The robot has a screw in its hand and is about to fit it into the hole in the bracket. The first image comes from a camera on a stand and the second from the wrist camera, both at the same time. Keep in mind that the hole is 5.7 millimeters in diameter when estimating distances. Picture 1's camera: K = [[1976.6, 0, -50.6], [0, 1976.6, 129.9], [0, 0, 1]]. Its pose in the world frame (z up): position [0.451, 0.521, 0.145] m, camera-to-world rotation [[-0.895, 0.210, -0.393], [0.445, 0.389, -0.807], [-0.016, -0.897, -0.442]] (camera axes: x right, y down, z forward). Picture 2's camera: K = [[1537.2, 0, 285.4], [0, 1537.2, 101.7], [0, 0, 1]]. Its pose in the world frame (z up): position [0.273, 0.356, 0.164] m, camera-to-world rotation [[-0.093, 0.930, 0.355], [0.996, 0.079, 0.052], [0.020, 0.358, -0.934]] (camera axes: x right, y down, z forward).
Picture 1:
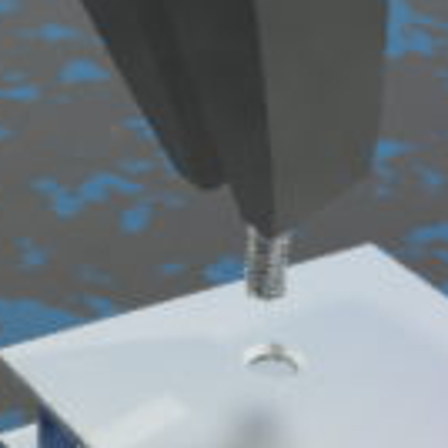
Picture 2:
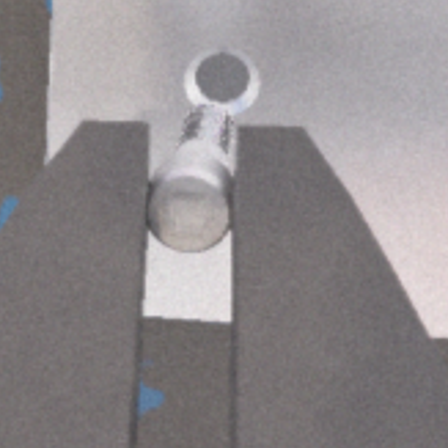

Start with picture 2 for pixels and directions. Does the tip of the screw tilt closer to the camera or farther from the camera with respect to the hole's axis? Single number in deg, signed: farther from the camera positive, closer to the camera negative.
+2
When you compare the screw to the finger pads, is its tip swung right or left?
Right
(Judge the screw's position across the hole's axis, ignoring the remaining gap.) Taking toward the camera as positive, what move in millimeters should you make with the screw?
1.2 mm
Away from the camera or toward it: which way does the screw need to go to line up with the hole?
toward
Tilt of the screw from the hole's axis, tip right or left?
Right
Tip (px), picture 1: (265, 293)
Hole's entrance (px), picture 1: (274, 360)
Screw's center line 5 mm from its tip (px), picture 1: (267, 254)
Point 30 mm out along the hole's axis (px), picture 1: (288, 136)
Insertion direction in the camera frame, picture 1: [0.02, 0.90, 0.44]
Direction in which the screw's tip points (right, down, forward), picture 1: [0.00, 0.93, 0.38]
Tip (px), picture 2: (209, 124)
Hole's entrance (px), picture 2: (222, 81)
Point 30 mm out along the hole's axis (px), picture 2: (215, 204)
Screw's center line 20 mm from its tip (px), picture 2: (191, 201)
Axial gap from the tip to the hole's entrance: 9.2 mm
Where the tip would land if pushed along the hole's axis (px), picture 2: (212, 91)
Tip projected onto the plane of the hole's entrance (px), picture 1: (261, 358)
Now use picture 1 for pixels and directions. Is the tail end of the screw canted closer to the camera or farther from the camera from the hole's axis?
Farther
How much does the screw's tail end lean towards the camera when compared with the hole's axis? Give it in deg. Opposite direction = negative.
-4
